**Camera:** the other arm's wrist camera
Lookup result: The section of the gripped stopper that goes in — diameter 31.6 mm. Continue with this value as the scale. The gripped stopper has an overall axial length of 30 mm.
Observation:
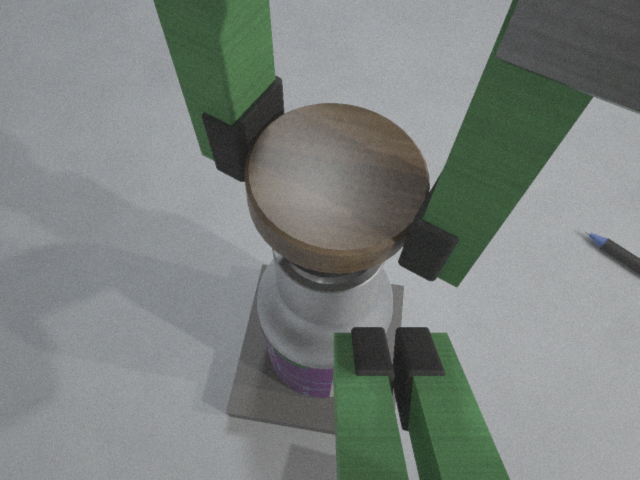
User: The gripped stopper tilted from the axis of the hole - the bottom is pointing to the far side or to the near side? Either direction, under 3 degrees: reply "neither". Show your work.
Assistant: Bottom at (327, 231)
30 mm back along its center line: (338, 170)
If it were straight, that would be at (331, 167)
The difference has a component of 2.7 px to the near side
At about 3.35 px/mm, that's 2.7 / 3.35 = 0.8 mm
Its top leans asin(0.8 / 30) = 2° that way, so its bottom points to the far side
Answer: neither

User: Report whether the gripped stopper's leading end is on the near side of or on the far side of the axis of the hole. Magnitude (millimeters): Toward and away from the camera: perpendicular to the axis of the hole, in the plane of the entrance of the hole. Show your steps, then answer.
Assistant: Bottom at (327, 231), hole at (330, 238)
Gap along the axis ≈ 12.7 mm
Pushed straight in, it lands at (326, 251)
Its miss has a component of 13.4 px to the near side
Scale that way ≈ 2.72 px/mm
Offset = 13.4 / 2.72 = 4.9 mm
Answer: 4.9 mm to the near side

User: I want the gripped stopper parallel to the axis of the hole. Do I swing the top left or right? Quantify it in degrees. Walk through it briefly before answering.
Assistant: Bottom at (327, 231)
30 mm back along its center line: (338, 170)
If it were straight, that would be at (331, 167)
The difference has a component of 7.0 px right
At about 4.22 px/mm, that's 7.0 / 4.22 = 1.7 mm
Its top leans asin(1.7 / 30) = 3° that way, so its bottom points left
Answer: 3 degrees left

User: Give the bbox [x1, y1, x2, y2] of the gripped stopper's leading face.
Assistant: [277, 190, 376, 277]

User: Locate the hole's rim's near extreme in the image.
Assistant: (326, 283)

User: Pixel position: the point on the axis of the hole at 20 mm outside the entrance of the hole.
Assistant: (332, 204)

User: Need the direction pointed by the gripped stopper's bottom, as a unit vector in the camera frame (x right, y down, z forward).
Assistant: [-0.07, 0.46, 0.88]
